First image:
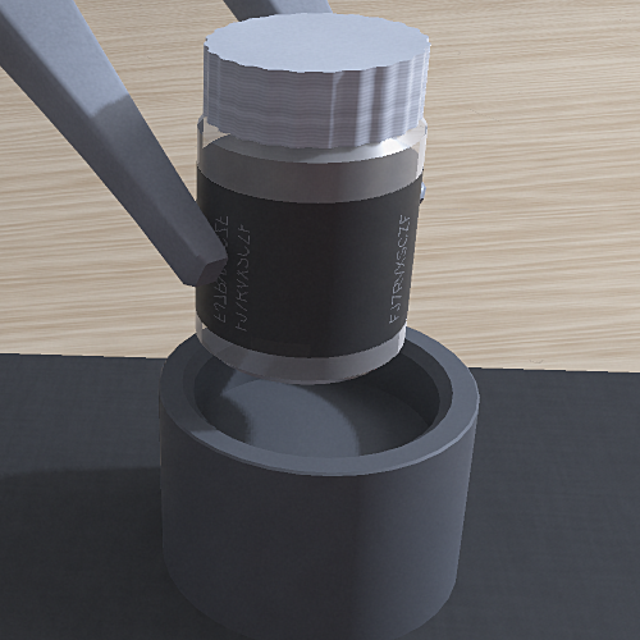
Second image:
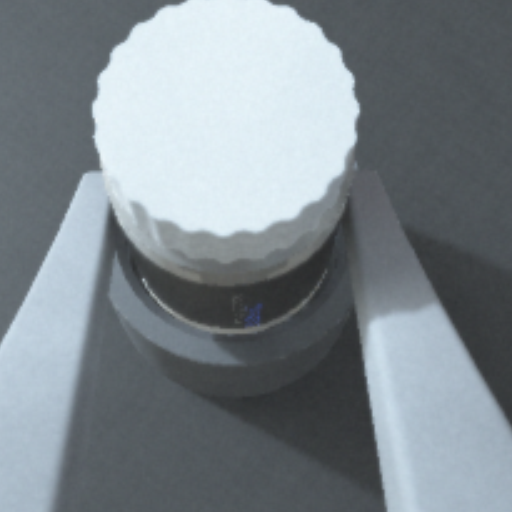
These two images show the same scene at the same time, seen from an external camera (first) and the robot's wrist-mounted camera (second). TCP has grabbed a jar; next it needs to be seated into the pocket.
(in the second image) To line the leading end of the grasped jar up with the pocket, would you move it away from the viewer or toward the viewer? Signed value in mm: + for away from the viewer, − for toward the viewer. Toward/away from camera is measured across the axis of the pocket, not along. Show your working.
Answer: The second image: lower end at [232, 239], pocket at [233, 223]
The first image: lower end at [297, 336], pocket at [314, 380]
Let g be the gap along the axis, d the offset away from the second image's camera, and s the offset to the right in the second image
s ≈ -0.2 mm
In the second image it looks -3.1 mm out along the axis: 0.33 g + 0.94 d = -3.1
In the first image it looks 8.0 mm out along the axis: 0.85 g - 0.41 d - 0.33 s = 8.0
Solving: g = 6.6 mm, d = -5.6 mm
Answer: 5.6
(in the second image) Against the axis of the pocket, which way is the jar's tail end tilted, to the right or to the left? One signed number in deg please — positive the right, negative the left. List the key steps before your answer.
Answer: Lower end at [232, 239]
50 mm back along its center line: [226, 125]
If it were straight, that would be at [232, 125]
The difference has a component of 6.7 px to the left
At about 7.14 px/mm, that's 6.7 / 7.14 = 0.9 mm
Its tail end leans asin(0.9 / 50) = 1° that way, so its lower end points to the right
Answer: -1
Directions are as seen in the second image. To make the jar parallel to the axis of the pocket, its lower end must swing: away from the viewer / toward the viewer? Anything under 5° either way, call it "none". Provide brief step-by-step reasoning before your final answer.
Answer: If it were straight, the jar would be seen about 18° from end-on
It's seen about 18° from end-on
Its tail end leans 18 - 18 = 0°
Answer: none
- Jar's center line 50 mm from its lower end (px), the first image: [313, 72]
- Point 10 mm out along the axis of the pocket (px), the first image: [316, 333]
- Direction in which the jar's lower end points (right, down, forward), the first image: [0.06, 0.88, 0.48]
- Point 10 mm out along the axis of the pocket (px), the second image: [233, 205]
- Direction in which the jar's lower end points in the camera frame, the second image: [0.03, 0.34, 0.94]
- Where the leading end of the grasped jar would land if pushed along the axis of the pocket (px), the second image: [232, 249]
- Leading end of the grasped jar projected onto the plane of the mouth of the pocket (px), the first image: [296, 367]
